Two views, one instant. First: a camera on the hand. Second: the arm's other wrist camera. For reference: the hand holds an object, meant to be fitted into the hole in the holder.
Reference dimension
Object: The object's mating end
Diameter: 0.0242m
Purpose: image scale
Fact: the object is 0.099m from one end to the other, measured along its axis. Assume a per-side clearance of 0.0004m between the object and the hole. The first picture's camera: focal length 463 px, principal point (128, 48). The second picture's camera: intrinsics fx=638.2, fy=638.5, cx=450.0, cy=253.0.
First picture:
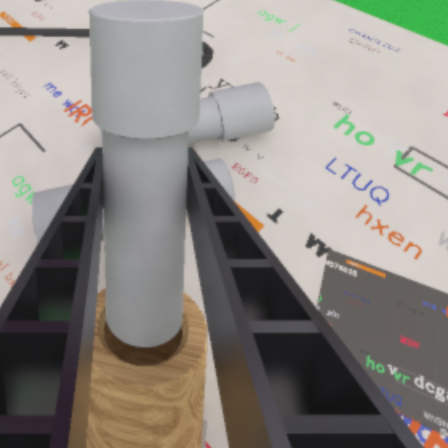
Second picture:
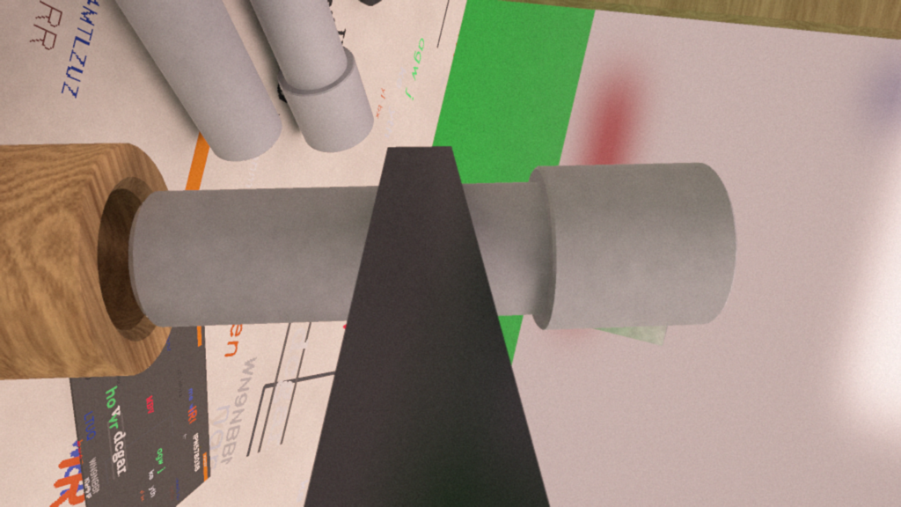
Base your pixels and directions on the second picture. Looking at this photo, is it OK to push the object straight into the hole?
Yes. It's lined up and straight, so push it straight in.
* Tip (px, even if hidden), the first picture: (144, 316)
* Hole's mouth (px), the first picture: (142, 324)
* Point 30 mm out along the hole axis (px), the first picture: (143, 243)
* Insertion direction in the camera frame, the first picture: [0.00, 0.97, 0.26]
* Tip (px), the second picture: (155, 259)
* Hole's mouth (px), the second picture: (138, 258)
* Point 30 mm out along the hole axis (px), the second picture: (308, 254)
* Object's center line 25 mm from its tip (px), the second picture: (297, 255)
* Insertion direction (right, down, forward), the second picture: [-1.00, 0.03, -0.05]
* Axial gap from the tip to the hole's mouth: 3 mm
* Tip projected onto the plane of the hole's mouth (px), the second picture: (139, 259)
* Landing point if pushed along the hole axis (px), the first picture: (144, 324)
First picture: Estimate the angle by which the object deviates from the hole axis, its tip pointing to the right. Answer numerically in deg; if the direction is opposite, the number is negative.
0.2
